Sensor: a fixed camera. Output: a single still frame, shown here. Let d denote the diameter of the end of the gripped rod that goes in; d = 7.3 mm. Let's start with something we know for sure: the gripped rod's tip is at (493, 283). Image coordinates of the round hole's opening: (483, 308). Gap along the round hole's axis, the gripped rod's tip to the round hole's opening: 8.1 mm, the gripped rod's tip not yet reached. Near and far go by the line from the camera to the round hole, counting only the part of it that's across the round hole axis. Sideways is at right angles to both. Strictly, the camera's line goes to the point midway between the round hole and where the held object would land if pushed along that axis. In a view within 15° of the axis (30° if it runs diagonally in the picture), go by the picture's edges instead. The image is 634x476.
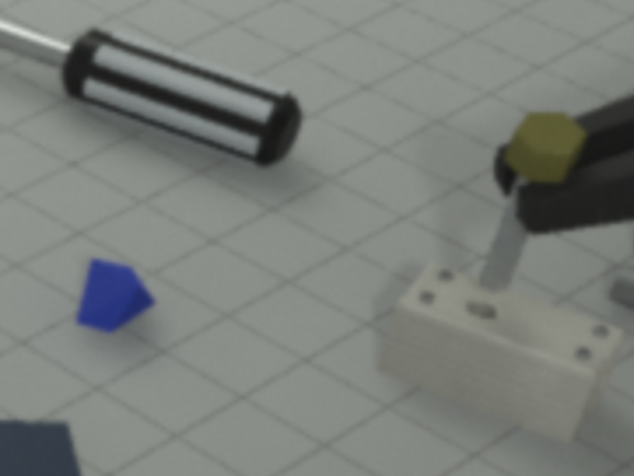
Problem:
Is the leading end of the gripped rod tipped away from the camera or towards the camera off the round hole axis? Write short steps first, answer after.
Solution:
Leading end at (493, 283)
30 mm back along its center line: (527, 193)
If it were straight, that would be at (529, 178)
The difference has a component of 12.2 px towards the camera
At about 2.08 px/mm, that's 12.2 / 2.08 = 5.9 mm
Its tail end leans asin(5.9 / 30) = 11° that way, so its leading end points away from the camera
So: Away
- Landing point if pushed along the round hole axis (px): (484, 310)
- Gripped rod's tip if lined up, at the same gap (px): (492, 281)
